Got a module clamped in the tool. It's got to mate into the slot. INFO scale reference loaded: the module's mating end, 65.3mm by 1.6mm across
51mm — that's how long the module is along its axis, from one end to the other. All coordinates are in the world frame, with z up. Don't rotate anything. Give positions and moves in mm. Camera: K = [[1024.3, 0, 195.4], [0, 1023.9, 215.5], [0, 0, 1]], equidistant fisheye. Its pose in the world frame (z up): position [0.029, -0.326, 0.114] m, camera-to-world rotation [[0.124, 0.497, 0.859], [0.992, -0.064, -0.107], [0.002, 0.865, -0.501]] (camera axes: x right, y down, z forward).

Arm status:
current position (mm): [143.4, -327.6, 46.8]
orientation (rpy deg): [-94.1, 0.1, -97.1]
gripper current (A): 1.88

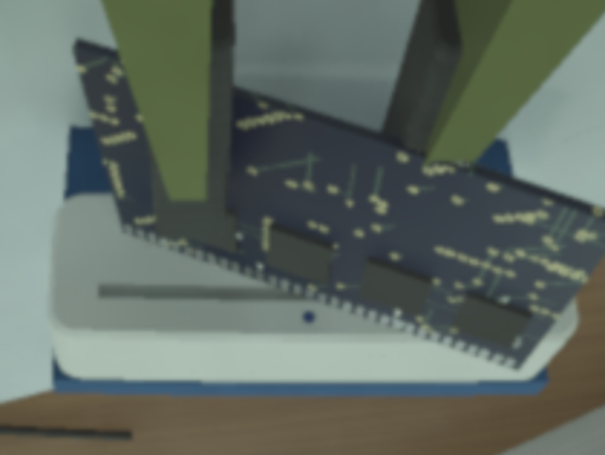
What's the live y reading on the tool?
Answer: -327.6 mm
